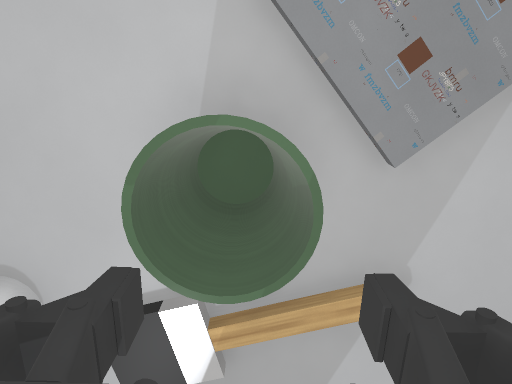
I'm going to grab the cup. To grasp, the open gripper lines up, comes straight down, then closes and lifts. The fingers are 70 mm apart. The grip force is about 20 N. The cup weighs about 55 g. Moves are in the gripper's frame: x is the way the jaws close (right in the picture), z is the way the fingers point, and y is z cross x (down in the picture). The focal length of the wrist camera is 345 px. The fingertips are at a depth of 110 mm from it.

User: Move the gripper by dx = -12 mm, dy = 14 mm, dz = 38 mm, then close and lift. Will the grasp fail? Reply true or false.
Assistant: true

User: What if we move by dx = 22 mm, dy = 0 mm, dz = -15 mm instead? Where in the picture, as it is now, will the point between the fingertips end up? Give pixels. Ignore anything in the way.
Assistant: (328, 328)

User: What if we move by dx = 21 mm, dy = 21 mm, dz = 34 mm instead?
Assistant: (300, 293)
